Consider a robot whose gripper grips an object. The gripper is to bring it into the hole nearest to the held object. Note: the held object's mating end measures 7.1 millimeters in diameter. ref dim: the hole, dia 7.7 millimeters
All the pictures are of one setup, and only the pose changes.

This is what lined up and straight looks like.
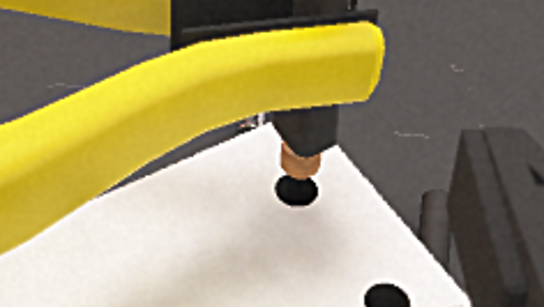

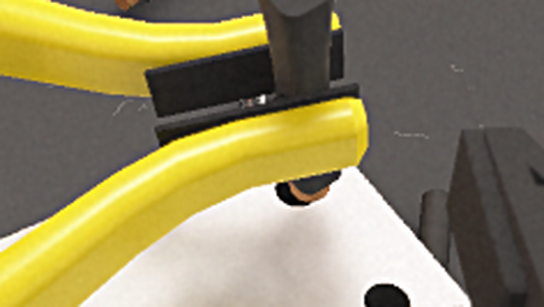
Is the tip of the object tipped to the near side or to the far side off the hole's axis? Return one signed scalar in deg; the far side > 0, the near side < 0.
15.0

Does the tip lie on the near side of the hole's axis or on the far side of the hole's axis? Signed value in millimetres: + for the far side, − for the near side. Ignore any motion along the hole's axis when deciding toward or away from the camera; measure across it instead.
-3.9

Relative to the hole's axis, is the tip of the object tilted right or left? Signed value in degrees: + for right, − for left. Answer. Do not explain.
5.5

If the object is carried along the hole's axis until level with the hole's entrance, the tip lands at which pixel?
[306, 209]

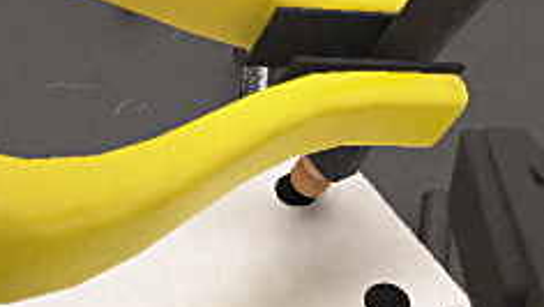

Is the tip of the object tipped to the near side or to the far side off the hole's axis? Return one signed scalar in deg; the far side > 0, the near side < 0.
0.4

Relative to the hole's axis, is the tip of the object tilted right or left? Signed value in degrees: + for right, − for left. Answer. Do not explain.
-19.1

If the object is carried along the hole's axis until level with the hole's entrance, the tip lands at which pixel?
[306, 190]

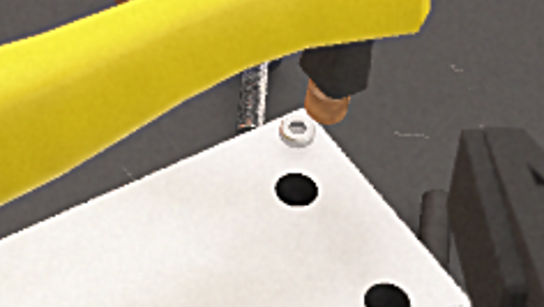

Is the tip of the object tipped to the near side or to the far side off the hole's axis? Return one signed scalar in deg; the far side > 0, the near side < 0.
-1.1

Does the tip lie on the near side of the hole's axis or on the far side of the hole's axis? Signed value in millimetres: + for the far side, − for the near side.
-0.1

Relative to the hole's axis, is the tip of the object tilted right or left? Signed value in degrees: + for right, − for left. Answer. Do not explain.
-3.1

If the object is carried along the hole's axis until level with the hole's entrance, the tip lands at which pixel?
[312, 192]

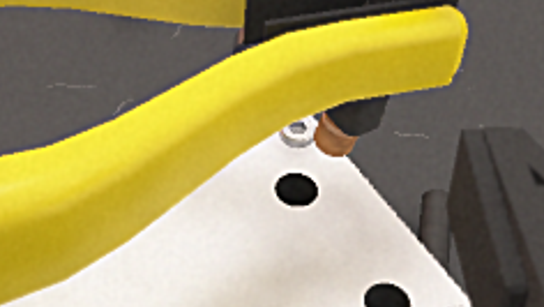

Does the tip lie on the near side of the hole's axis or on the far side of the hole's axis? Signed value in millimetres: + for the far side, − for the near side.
2.3

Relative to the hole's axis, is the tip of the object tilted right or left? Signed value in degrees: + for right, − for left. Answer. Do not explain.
-10.9

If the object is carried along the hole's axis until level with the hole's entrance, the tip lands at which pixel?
[325, 184]

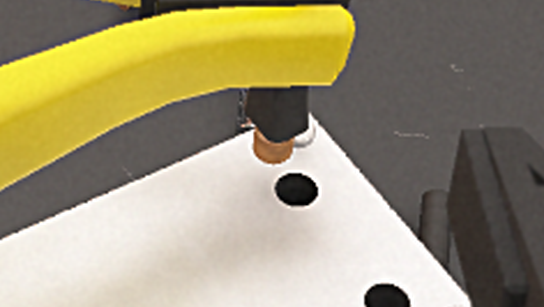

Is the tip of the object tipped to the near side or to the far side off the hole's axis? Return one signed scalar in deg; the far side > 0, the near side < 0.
0.0

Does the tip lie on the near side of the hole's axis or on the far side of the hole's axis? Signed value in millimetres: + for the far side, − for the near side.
2.4

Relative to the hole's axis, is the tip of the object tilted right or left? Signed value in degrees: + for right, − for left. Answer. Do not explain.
0.0

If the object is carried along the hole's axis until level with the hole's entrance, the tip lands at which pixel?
[269, 175]
